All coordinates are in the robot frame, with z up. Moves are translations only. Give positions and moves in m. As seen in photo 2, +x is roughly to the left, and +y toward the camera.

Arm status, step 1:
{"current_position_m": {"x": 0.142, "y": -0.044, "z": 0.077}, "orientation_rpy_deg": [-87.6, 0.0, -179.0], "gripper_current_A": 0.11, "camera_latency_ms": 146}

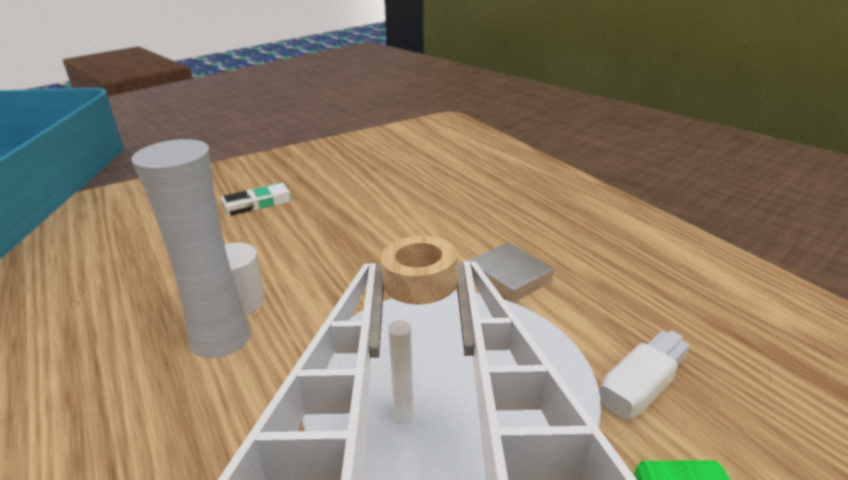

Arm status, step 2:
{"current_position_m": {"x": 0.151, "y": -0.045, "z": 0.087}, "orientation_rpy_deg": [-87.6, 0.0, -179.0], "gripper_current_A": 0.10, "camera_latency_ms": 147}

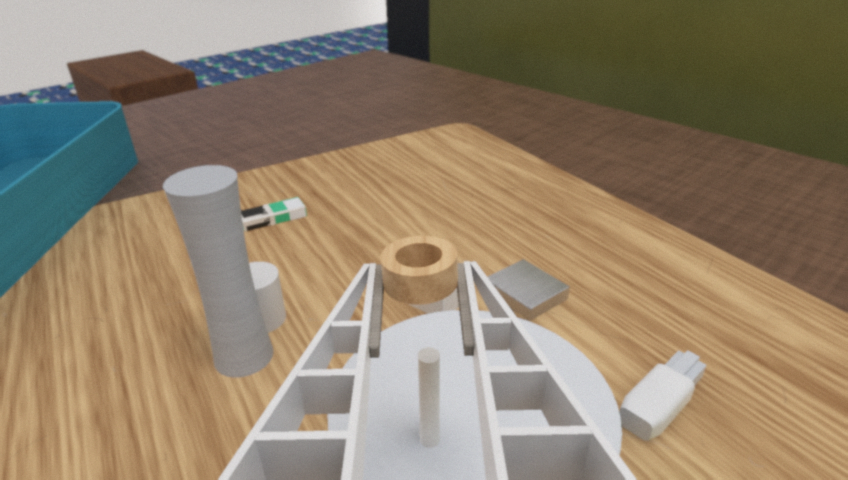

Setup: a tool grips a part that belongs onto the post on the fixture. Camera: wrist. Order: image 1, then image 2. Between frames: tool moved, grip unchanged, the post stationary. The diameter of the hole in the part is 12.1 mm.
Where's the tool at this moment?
{"x": 0.151, "y": -0.045, "z": 0.087}
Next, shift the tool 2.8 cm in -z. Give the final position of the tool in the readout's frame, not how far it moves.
{"x": 0.151, "y": -0.045, "z": 0.059}
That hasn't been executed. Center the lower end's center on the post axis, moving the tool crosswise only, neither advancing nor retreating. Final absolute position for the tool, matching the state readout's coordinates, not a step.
{"x": 0.149, "y": -0.055, "z": 0.087}
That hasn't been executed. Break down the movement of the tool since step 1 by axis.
{"x": 0.009, "y": -0.001, "z": 0.010}
